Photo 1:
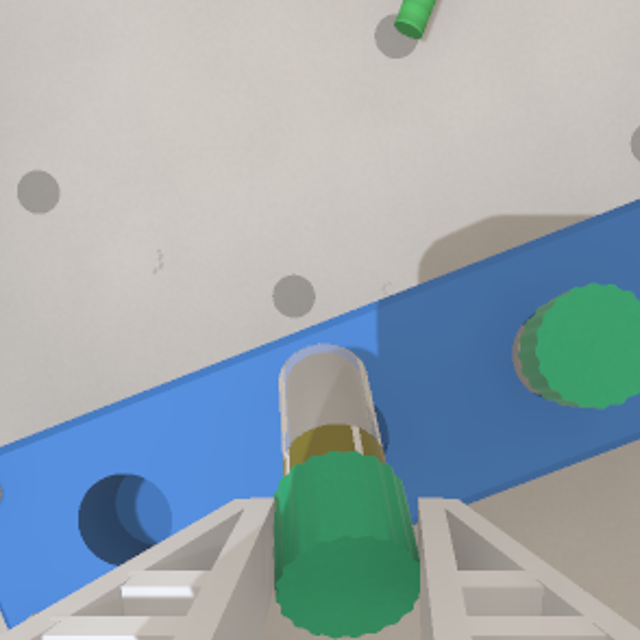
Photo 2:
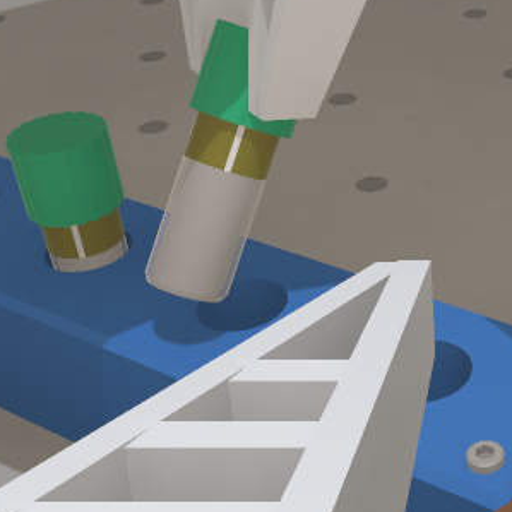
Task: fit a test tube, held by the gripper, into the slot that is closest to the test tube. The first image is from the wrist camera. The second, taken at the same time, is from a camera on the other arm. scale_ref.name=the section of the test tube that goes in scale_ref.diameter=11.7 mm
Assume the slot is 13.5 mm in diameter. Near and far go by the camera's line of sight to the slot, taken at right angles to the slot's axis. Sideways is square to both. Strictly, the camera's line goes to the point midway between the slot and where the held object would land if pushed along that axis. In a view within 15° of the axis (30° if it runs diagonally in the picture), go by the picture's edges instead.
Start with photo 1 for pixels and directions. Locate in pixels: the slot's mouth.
(341, 437)
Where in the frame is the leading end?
(322, 378)
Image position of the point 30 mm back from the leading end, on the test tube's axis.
(343, 534)
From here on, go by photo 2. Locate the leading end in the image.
(184, 289)
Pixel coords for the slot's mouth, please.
(242, 304)
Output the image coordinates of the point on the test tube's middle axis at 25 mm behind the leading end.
(240, 122)
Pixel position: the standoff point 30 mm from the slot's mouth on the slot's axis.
(206, 125)
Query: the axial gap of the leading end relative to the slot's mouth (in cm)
0.8 cm
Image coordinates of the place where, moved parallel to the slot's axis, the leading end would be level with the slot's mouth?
(194, 332)
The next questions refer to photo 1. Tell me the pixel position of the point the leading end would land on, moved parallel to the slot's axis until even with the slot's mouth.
(327, 378)
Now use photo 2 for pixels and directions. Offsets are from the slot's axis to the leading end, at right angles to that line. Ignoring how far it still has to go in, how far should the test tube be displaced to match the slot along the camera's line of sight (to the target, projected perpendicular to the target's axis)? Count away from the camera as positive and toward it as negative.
+4 mm
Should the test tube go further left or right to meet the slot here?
right
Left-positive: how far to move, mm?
-7 mm
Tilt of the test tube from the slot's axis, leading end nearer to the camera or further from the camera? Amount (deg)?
nearer, 20.0°
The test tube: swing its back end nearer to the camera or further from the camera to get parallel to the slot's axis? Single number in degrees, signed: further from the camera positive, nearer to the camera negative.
-20.0
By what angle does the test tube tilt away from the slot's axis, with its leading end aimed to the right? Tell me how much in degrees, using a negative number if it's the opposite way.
-28.8
